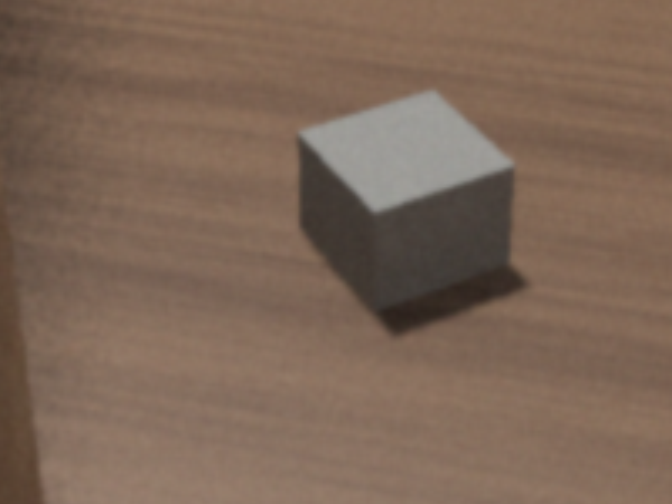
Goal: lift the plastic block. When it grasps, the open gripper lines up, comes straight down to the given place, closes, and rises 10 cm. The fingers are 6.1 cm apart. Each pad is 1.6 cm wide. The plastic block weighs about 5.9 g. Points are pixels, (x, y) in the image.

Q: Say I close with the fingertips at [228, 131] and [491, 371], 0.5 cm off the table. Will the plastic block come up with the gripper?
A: Yes.
